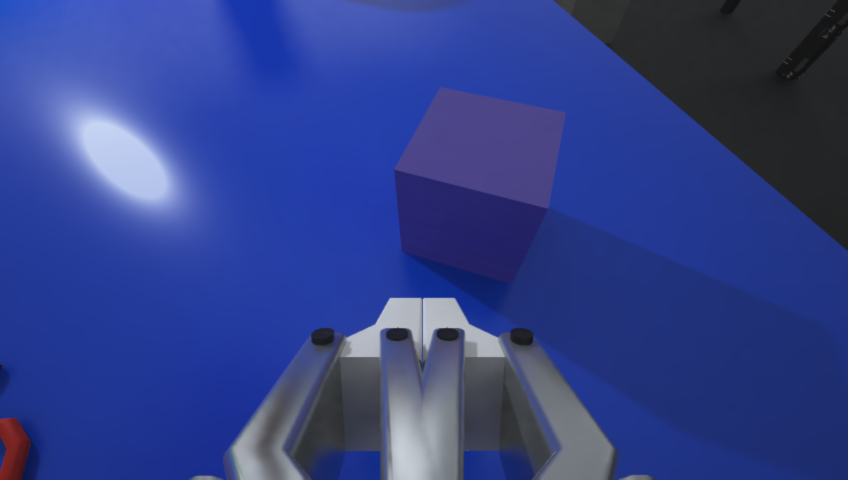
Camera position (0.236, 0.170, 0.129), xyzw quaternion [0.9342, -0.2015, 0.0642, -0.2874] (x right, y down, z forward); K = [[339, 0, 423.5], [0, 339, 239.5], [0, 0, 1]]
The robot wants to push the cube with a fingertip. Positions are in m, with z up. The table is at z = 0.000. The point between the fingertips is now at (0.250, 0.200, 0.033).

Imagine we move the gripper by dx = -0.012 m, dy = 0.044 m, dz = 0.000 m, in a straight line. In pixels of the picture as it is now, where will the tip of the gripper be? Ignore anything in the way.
(339, 233)

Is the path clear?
Yes

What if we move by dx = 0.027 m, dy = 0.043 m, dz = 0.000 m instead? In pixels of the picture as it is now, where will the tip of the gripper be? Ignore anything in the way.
(440, 201)

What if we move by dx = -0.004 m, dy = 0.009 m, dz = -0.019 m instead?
(400, 334)
